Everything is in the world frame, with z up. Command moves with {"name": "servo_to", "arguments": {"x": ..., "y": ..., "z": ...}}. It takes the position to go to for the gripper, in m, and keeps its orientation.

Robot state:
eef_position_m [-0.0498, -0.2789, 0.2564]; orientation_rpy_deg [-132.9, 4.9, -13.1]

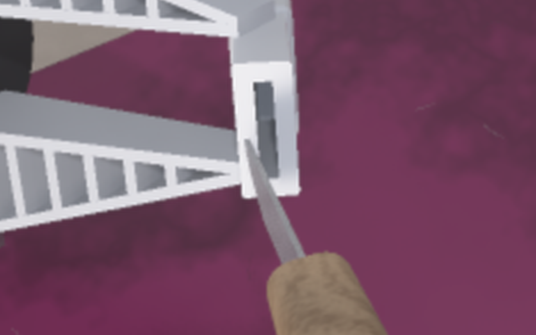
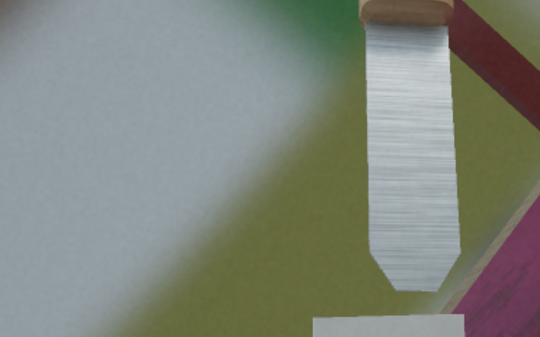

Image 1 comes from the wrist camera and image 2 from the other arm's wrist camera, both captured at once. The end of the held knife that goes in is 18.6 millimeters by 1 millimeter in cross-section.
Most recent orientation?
[-132.9, 4.9, -13.1]
